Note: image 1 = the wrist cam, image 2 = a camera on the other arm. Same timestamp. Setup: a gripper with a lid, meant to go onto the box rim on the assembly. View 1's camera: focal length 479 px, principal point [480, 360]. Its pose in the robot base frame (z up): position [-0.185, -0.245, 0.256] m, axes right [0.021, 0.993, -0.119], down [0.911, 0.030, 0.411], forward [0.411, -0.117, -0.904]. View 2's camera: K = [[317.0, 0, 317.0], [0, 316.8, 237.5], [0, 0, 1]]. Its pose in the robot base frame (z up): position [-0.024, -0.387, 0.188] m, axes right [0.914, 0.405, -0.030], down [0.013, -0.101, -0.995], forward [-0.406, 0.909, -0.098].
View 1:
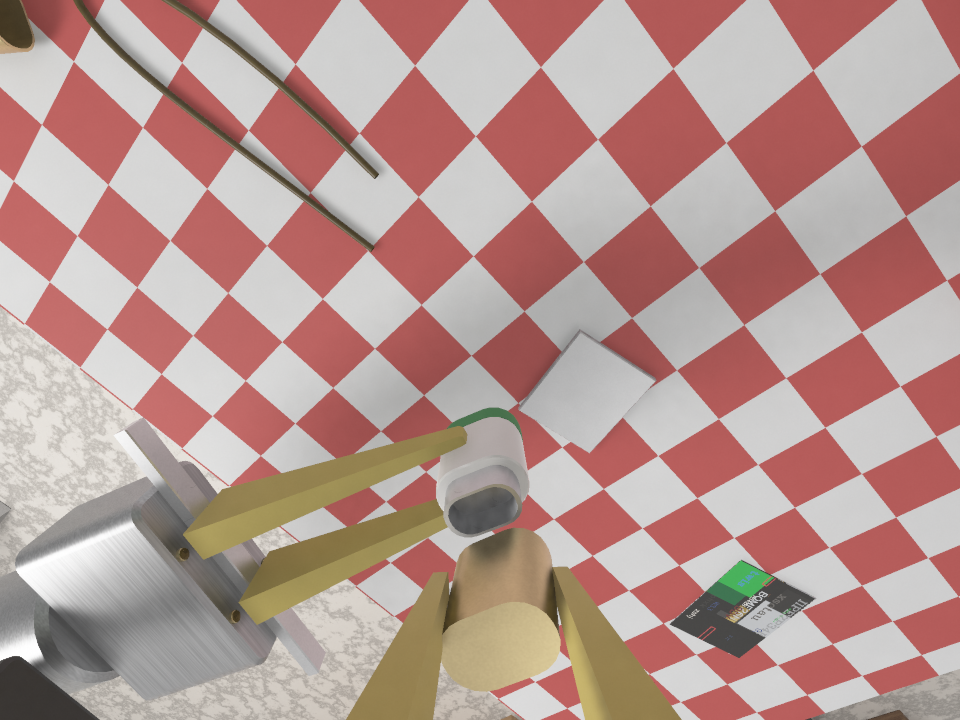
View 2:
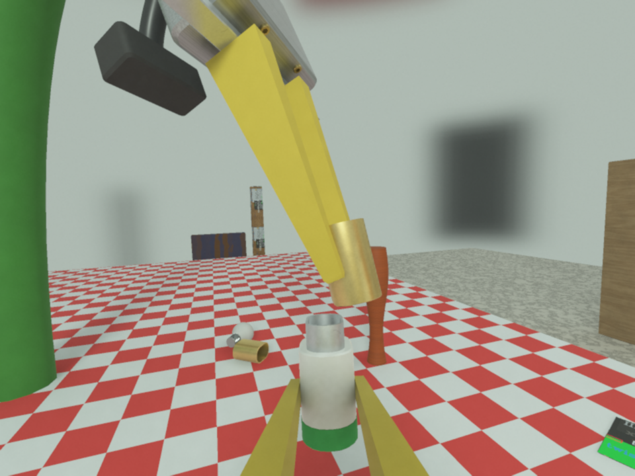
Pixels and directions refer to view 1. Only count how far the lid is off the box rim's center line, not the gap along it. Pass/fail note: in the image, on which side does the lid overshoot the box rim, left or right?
Right
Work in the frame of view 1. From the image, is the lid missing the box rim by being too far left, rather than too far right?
No
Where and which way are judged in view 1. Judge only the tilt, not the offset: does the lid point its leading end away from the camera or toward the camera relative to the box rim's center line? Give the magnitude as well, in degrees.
away, 10°
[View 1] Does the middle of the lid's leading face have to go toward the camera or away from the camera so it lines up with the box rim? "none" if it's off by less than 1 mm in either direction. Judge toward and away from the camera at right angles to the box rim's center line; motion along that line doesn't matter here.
toward
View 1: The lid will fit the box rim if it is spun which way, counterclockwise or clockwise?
clockwise
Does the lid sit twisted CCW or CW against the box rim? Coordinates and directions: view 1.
It sits twisted 3° CCW.
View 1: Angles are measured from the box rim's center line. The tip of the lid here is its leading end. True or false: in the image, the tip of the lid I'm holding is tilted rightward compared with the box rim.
True
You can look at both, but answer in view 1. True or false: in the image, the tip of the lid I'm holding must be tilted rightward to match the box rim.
False
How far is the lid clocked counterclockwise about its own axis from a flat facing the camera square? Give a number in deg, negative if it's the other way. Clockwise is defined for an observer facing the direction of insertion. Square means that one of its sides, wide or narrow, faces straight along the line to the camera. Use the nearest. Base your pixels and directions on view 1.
30
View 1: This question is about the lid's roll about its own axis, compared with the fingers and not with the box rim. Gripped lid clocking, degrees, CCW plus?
+24°
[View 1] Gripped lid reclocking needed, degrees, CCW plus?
-24°
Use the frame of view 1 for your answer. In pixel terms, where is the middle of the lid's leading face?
[503, 564]
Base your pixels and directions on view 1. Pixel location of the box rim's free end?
[482, 511]
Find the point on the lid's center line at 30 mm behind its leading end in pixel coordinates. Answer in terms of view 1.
[499, 636]
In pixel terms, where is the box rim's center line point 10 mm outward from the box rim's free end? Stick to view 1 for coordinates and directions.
[482, 532]
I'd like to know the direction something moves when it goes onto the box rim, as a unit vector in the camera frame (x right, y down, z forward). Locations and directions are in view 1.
[0.00, -0.34, 0.94]
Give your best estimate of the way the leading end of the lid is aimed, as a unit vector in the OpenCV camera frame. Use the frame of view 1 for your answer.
[0.08, -0.18, 0.98]
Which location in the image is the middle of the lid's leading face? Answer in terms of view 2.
[356, 298]
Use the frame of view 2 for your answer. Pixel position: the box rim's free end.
[324, 319]
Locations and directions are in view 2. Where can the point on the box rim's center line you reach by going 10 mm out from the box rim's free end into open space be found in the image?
[323, 296]
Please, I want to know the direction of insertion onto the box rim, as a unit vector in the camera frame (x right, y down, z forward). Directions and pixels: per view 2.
[0.05, 1.00, -0.04]
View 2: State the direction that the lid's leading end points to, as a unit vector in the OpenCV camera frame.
[0.23, 0.97, -0.04]
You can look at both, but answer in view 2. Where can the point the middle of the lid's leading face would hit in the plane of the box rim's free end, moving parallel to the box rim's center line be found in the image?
[357, 317]
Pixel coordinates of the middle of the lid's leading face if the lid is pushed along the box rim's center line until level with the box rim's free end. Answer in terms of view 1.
[502, 544]
